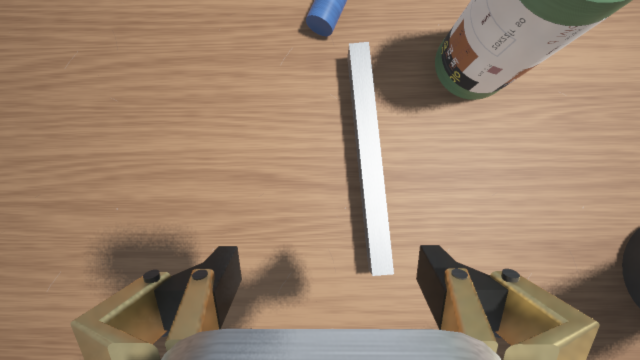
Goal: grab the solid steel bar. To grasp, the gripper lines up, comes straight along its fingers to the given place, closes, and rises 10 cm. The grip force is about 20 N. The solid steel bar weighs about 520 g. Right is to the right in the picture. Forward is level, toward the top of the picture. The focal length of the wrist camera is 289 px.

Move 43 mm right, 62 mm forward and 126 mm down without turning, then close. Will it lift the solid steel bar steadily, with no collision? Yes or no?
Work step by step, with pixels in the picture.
Open fingertips: [338, 158] and [420, 157]
Their height above the table: 10 mm
Way in: clear.
The fingers overlap it by 17 mm from their tips.
Width at the pads: 16 mm
Once gripped, the pads press on it head-on.
Weight: about 520 g
Center of mass: [368, 156]
The pads can hold that.
Answer: Yes

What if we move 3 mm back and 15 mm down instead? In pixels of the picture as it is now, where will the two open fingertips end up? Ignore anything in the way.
[249, 264] and [406, 263]

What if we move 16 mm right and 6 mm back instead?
[280, 280] and [460, 280]
